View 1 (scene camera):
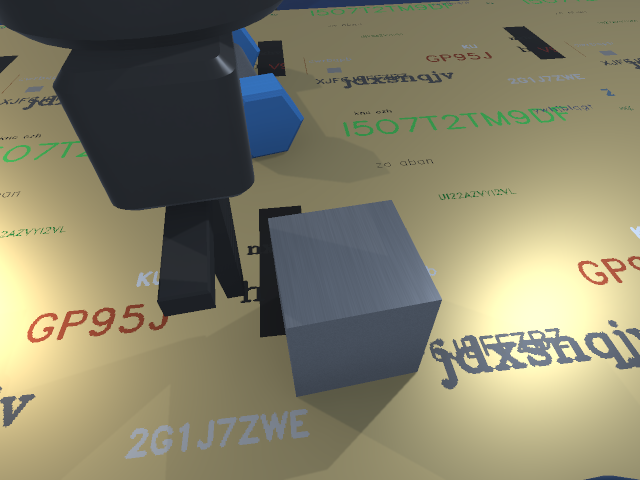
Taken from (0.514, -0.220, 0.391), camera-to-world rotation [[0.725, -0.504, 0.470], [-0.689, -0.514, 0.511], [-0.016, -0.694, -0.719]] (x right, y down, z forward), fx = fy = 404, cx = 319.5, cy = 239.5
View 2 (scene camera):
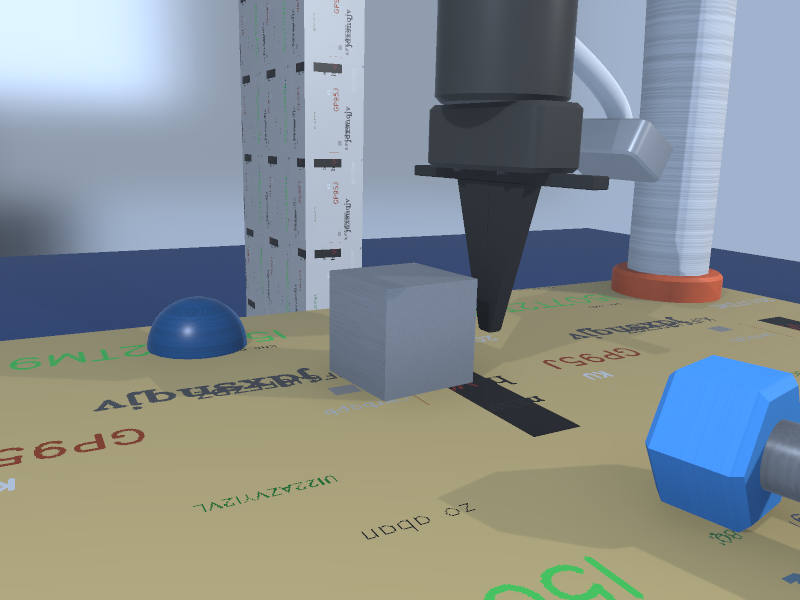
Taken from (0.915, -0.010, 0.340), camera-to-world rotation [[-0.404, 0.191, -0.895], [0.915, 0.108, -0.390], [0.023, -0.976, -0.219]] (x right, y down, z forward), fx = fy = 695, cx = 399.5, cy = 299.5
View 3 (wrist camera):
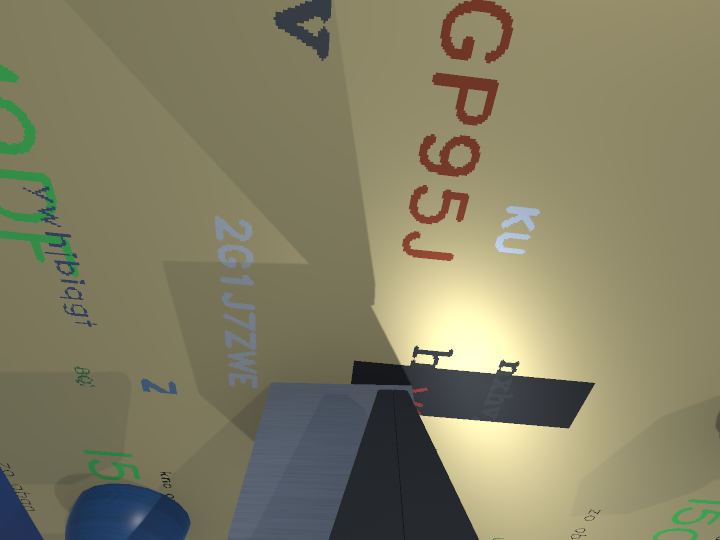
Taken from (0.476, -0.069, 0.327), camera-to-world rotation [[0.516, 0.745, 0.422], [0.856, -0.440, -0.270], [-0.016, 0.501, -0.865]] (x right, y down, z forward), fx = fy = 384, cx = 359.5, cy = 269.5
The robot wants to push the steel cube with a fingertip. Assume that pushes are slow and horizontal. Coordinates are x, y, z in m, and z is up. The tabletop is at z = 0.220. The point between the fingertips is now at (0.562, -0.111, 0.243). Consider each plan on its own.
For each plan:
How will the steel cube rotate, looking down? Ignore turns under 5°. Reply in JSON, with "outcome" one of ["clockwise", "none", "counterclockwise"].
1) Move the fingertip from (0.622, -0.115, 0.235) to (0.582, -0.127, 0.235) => {"outcome": "counterclockwise"}
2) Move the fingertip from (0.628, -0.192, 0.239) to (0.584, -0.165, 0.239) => {"outcome": "clockwise"}
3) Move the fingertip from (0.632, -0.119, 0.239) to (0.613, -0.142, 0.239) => {"outcome": "clockwise"}
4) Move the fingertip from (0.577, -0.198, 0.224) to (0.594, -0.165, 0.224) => {"outcome": "counterclockwise"}
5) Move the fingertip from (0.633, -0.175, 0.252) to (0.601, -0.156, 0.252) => {"outcome": "none"}
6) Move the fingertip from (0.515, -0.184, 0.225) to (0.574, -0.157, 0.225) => {"outcome": "clockwise"}
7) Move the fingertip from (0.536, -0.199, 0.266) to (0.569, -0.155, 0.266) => {"outcome": "clockwise"}
